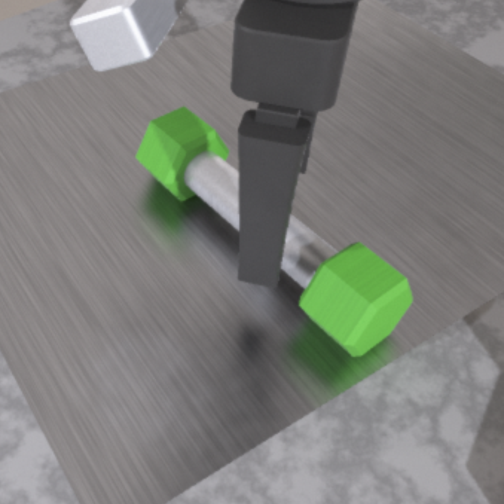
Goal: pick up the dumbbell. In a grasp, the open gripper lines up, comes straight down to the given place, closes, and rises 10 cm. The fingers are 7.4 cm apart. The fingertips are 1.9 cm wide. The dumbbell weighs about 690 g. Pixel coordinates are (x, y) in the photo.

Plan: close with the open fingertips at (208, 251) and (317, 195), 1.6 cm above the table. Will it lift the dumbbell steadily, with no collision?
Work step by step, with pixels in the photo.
Way in: clear.
The fingers overlap it by 1.7 cm from their tips.
Width at the pads: 2.4 cm
Once gripped, the pads press on it head-on.
Weight: about 690 g
Center of mass: (260, 219), 0.1 cm horizontally from the middle of where it's gripped
The pads can hold that.
Answer: Yes.
